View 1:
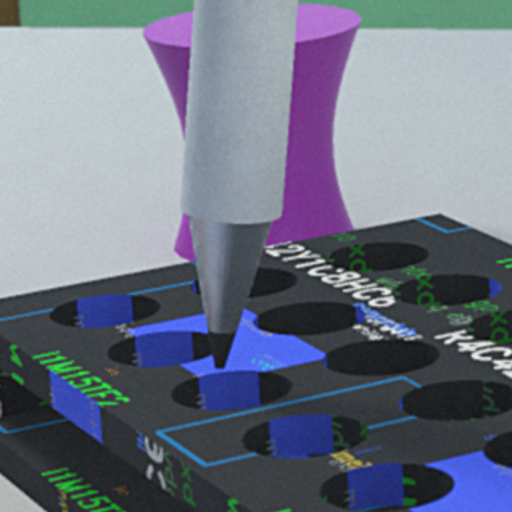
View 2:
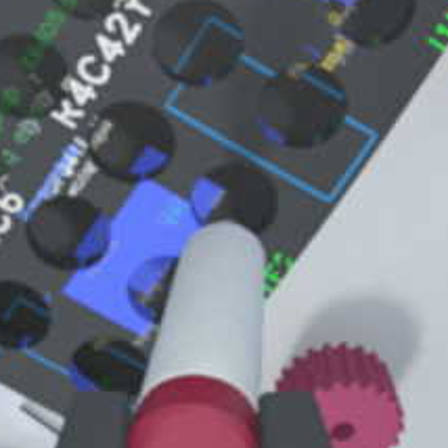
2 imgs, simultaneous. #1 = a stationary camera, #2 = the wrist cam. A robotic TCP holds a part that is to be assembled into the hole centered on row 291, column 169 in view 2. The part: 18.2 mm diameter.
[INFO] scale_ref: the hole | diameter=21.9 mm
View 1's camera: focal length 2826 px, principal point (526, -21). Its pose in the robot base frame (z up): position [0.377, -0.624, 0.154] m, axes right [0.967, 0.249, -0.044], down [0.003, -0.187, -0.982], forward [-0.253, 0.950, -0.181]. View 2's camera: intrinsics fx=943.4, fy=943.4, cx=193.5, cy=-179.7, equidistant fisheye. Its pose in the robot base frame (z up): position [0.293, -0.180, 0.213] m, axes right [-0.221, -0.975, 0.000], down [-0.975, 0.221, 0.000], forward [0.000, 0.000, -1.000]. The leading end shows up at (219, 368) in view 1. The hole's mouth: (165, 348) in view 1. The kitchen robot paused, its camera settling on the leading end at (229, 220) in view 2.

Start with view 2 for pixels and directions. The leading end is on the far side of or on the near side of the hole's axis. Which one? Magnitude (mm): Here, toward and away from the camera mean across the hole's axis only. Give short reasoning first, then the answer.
View 2: leading end at (229, 220), hole at (169, 291)
View 1: leading end at (219, 368), hole at (165, 348)
Let g be the gap along the axis, d the offset away from view 2's camera, and s the offset to the right in view 2
s ≈ 15.0 mm
In view 2 it looks -18.5 mm out along the axis: 0.48 g + 0.88 d - 0.05 s = -18.5
In view 1 it looks -4.3 mm out along the axis: 0.95 g + 0.17 d - 0.25 s = -4.3
Solving: g = 3.4 mm, d = -22.0 mm
Final answer: near side, 22.0 mm
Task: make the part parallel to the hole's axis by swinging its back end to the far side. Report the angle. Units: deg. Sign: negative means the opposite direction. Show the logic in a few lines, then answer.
Leading end at (229, 220)
50 mm back along its center line: (217, 298)
If it were straight, that would be at (238, 321)
The difference has a component of 22.4 px to the near side
At about 4.26 px/mm, that's 22.4 / 4.26 = 5.3 mm
Its back end leans asin(5.3 / 50) = 6° that way, so its leading end points to the far side
Final answer: +6
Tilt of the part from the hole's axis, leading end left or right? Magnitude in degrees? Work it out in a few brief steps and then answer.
Leading end at (229, 220)
50 mm back along its center line: (217, 298)
If it were straight, that would be at (238, 321)
The difference has a component of 20.8 px left
At about 5.13 px/mm, that's 20.8 / 5.13 = 4.1 mm
Its back end leans asin(4.1 / 50) = 5° that way, so its leading end points right
Final answer: right, 5°
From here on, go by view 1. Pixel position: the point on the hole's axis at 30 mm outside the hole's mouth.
(154, 194)
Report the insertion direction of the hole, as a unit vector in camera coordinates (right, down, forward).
[0.04, 0.98, 0.18]
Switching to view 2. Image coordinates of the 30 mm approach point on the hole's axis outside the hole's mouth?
(166, 352)
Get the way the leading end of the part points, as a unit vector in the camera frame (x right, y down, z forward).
[0.08, 0.10, 0.99]
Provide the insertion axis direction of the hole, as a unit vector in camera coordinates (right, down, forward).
[0.00, 0.00, 1.00]
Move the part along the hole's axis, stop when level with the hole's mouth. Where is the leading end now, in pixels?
(228, 215)
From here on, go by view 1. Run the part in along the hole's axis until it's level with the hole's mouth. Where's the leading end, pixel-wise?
(220, 385)
